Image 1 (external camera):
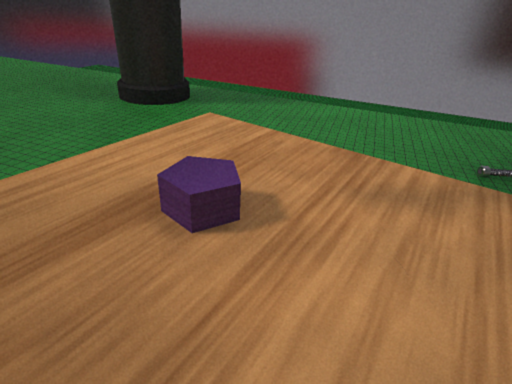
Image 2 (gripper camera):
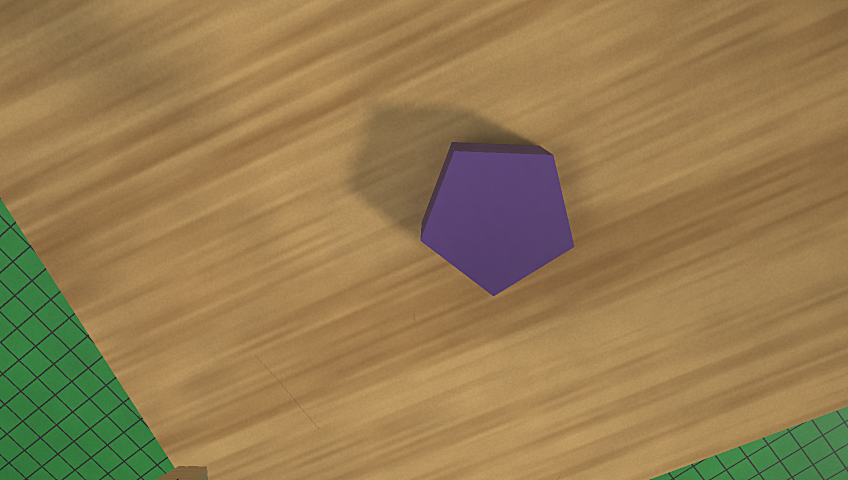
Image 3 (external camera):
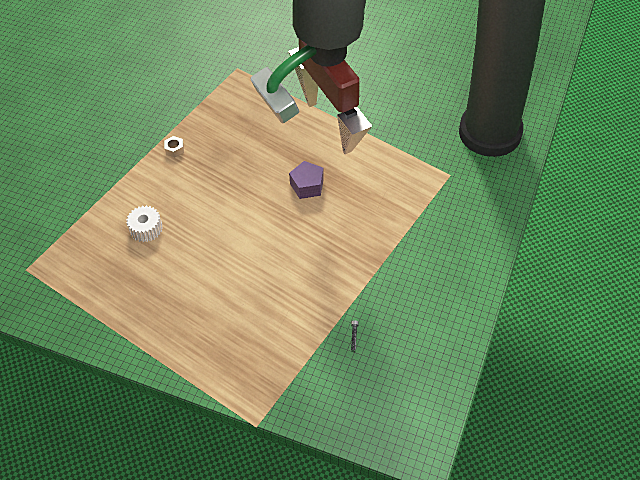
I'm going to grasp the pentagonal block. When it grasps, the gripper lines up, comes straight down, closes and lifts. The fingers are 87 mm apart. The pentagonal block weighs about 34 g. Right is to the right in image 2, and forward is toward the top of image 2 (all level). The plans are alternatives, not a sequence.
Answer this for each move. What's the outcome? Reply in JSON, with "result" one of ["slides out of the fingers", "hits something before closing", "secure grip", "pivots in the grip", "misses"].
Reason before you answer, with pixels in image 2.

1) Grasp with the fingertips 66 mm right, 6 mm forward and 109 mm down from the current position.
Open fingertips: [513, 266] and [770, 273]
Their height above the table: 9 mm
Way in: a finger hits the pentagonal block at [519, 279].
Answer: {"result": "hits something before closing"}

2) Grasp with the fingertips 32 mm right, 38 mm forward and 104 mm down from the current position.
Open fingertips: [414, 176] and [687, 183]
Their height above the table: 14 mm
Way in: clear.
The fingers overlap it by 11 mm from their tips.
Width at the pads: 37 mm
Once gripped, the pads press on it about 20° from head-on.
Weight: about 34 g
Center of mass: [495, 210], 11 mm horizontally from the middle of where it's gripped
The pads can hold that.
Answer: {"result": "secure grip"}
